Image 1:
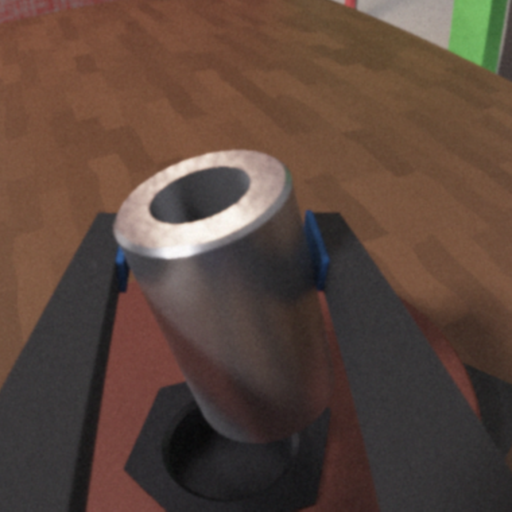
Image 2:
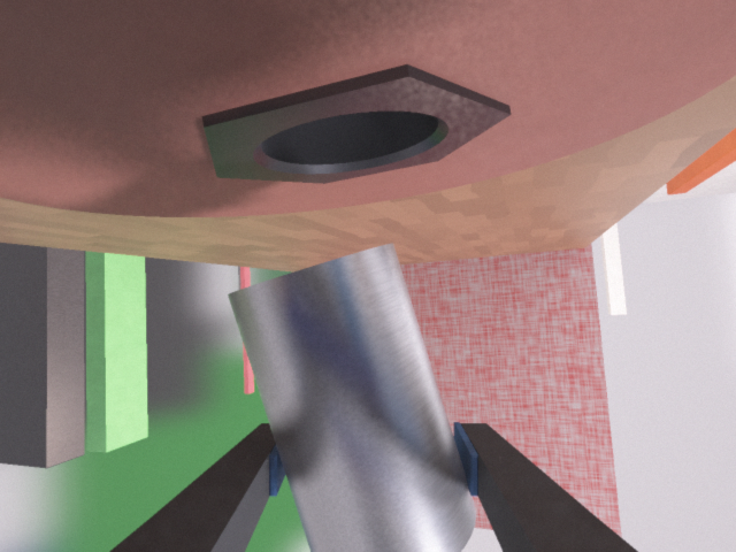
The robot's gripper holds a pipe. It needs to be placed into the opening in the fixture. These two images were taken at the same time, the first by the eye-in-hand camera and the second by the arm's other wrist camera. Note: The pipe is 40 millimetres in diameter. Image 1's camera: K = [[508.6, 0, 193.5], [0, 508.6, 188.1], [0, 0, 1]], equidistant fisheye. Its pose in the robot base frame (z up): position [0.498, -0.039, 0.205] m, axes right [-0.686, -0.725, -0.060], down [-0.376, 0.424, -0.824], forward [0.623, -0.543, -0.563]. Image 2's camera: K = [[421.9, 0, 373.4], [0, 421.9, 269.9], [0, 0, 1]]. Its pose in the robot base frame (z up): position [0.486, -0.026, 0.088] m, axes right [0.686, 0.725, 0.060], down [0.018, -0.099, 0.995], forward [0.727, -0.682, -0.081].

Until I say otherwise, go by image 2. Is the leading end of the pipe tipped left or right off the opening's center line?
Left
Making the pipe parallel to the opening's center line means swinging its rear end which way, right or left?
Left
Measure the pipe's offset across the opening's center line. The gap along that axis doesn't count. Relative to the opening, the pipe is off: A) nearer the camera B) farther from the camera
B
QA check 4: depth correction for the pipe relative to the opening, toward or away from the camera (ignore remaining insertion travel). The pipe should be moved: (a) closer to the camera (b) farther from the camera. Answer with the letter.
a
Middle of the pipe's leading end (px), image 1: (266, 385)
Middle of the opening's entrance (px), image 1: (229, 441)
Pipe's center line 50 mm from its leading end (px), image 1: (220, 253)
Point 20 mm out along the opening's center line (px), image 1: (223, 407)
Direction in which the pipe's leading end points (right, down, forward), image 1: [0.30, 0.84, 0.45]
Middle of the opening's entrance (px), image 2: (352, 148)
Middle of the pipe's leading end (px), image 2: (312, 268)
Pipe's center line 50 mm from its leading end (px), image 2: (375, 467)
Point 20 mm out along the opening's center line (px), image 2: (364, 234)
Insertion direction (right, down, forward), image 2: [-0.15, -0.99, -0.01]
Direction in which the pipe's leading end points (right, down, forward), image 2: [-0.30, -0.95, -0.02]
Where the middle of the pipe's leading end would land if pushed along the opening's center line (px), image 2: (296, 159)
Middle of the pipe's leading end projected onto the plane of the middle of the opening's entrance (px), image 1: (270, 432)
